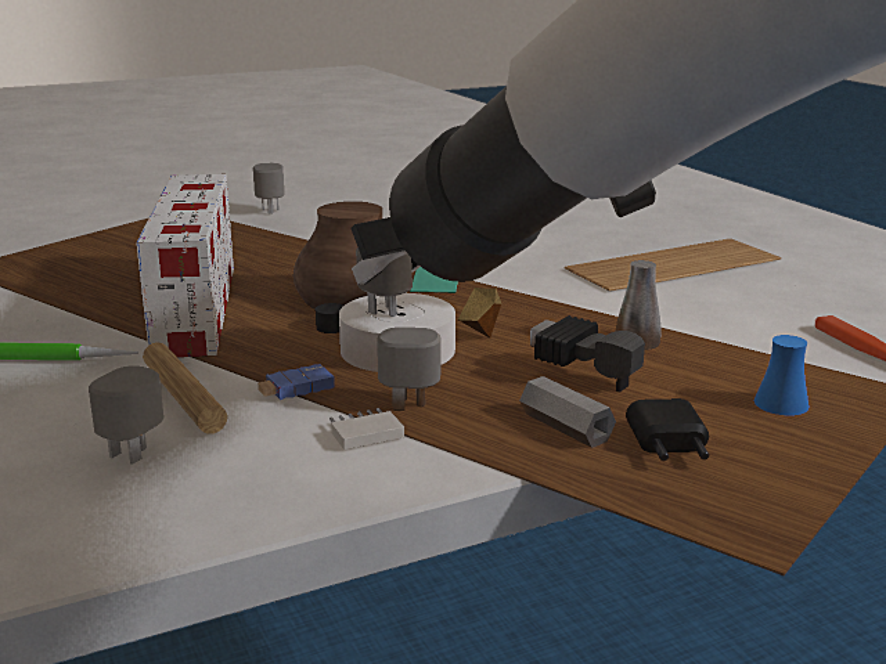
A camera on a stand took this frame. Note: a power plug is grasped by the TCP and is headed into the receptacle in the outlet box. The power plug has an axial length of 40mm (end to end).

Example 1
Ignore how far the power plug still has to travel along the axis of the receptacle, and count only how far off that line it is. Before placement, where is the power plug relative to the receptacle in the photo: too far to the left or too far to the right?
It's too far to the left.
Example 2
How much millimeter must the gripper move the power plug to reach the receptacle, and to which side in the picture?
5.2 mm to the right
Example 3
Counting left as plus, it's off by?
5.2 mm
